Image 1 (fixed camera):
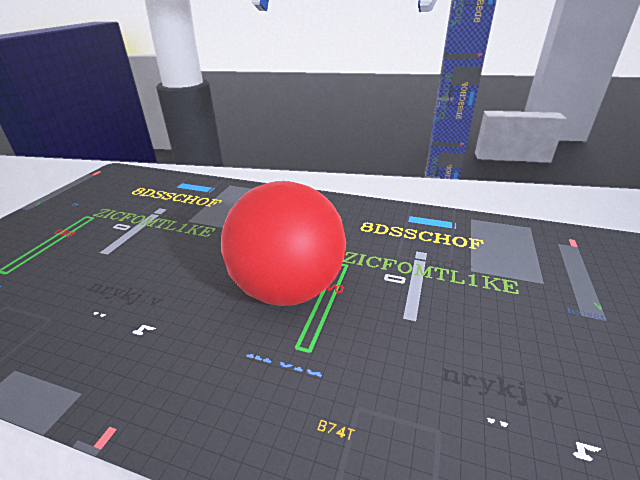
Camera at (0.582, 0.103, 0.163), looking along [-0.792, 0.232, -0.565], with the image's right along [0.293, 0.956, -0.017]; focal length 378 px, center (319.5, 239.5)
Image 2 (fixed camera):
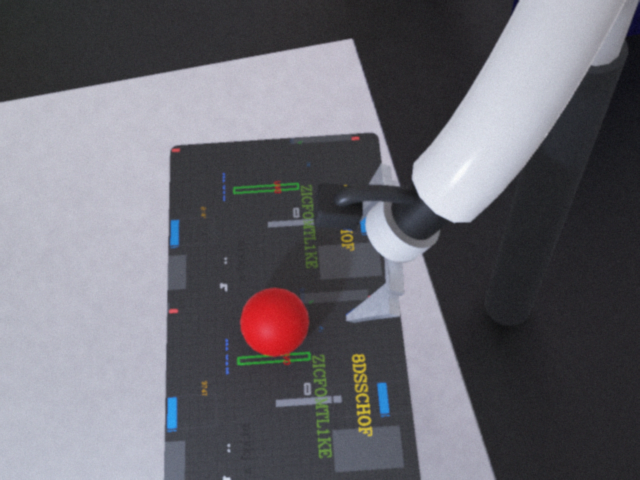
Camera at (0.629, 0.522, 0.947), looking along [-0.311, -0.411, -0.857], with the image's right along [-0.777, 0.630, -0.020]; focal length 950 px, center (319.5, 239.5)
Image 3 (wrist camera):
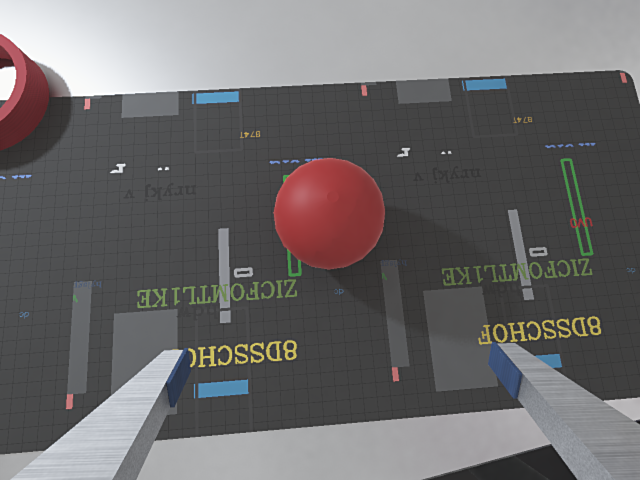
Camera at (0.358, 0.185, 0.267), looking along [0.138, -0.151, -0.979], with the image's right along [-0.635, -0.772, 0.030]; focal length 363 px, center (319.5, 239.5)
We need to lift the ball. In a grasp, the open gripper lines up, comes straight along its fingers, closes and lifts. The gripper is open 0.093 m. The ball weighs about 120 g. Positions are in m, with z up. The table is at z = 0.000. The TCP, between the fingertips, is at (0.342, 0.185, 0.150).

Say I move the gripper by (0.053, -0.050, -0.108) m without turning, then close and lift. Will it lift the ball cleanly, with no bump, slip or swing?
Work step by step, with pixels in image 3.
Open fingertips: (260, 219) and (405, 217)
Their height above the table: 0.042 m
Way in: clear.
The fingers overlap it by 0.029 m from their tips.
Width at the pads: 0.069 m
Once gripped, the pads press on it about 15° from head-on.
Weight: about 120 g
Center of mass: (329, 214)
The pads can hold that.
Answer: Yes.

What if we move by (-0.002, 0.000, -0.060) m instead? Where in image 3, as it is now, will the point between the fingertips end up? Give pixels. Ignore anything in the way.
(332, 344)

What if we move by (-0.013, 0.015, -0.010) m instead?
(328, 414)
